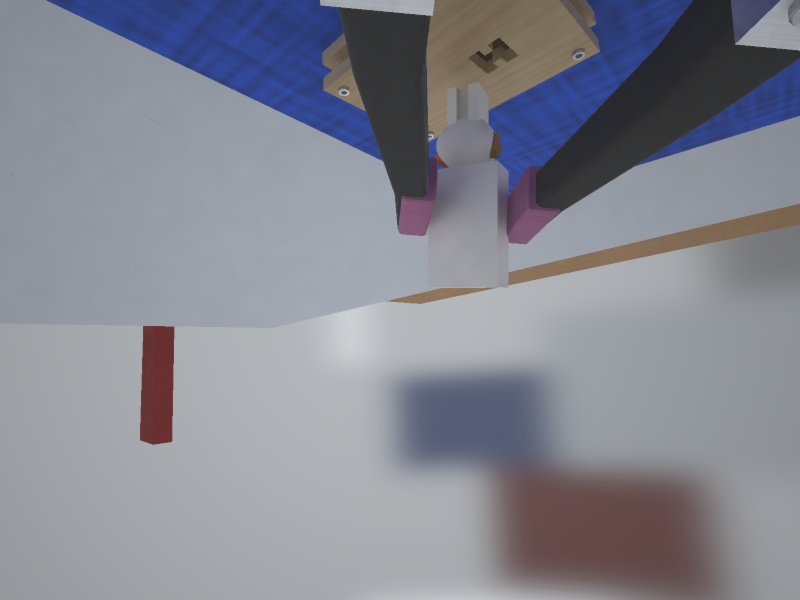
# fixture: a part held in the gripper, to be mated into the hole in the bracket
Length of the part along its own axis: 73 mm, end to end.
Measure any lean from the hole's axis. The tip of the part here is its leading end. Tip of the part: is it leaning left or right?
Right.
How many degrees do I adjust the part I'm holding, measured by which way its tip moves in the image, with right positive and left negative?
-5°
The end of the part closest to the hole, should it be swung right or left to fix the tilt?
It should be swung left.
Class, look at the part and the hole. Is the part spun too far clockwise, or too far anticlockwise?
clockwise
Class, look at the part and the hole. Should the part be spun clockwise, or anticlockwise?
anticlockwise
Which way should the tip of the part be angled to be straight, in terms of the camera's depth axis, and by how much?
Away from the camera, 9°
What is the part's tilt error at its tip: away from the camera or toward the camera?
The tip is off by 9° toward the camera.
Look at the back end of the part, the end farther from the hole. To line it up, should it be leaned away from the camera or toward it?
Toward it
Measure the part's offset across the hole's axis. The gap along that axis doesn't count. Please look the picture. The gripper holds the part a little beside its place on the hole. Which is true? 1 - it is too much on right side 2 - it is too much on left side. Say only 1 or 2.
2
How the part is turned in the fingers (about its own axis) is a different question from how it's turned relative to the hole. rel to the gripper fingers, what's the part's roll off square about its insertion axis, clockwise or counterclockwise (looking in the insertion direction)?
counterclockwise
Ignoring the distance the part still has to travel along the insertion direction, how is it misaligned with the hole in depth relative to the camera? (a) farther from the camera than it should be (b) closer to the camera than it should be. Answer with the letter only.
a
